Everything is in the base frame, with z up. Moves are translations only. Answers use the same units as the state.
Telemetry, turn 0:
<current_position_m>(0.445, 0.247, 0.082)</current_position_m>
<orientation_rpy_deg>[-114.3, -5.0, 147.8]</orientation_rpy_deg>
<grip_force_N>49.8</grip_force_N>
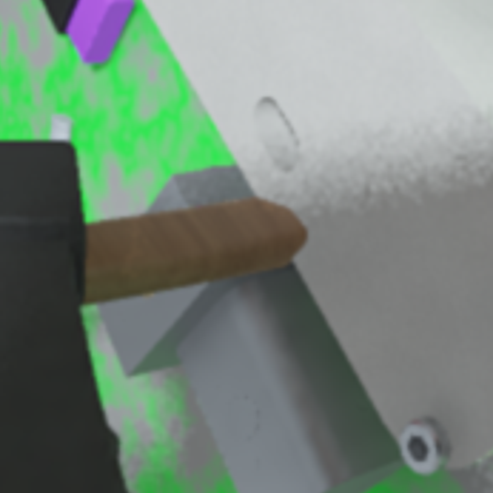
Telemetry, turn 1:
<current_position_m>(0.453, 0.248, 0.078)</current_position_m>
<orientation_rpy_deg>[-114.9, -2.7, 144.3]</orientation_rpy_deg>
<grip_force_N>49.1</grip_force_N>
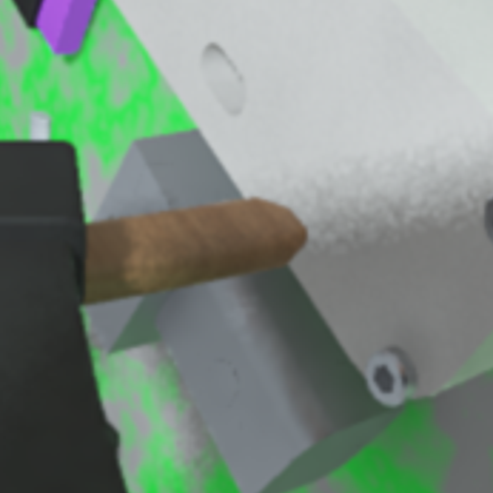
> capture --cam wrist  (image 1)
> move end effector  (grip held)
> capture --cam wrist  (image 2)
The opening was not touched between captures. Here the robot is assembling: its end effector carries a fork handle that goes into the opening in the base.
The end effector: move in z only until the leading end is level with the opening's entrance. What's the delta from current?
(0.000, 0.000, -0.003)
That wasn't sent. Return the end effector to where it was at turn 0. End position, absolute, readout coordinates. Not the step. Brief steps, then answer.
Now at (0.453, 0.248, 0.078)
Move by (-0.008, -0.001, 0.004)
x: 0.453 - 0.008 = 0.445
y: 0.248 - 0.001 = 0.247
z: 0.078 + 0.004 = 0.082
So: (0.445, 0.247, 0.082)
